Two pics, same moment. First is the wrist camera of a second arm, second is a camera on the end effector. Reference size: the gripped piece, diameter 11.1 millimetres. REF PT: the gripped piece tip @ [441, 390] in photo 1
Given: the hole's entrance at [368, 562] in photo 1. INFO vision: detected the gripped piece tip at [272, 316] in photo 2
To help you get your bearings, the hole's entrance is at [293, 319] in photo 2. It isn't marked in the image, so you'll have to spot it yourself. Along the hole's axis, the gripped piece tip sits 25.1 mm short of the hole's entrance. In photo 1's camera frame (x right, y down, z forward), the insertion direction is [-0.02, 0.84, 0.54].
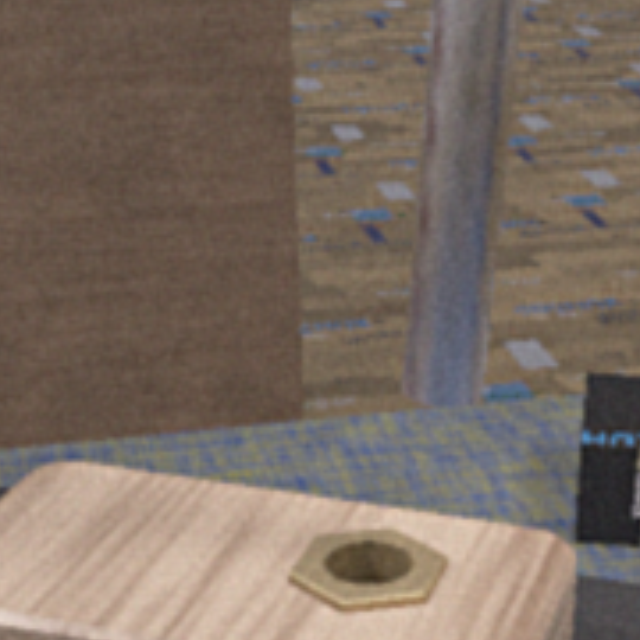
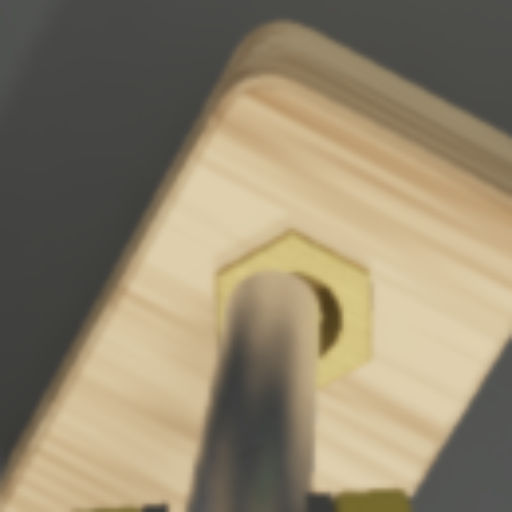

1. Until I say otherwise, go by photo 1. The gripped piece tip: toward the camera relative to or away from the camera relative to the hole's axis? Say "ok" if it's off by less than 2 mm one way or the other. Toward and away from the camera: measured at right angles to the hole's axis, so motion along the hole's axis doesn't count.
Away

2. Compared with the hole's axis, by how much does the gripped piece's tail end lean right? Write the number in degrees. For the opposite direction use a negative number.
4

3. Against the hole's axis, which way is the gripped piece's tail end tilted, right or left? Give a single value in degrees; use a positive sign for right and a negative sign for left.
4
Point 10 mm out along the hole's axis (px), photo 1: [368, 500]
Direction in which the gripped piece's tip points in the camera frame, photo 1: [-0.09, 0.83, 0.55]
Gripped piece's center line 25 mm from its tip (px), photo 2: [263, 393]
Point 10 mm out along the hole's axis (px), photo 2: [289, 349]
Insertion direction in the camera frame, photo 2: [0.08, -0.19, 0.98]
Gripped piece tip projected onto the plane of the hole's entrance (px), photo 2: [284, 241]
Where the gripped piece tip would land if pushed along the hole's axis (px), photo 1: [439, 552]
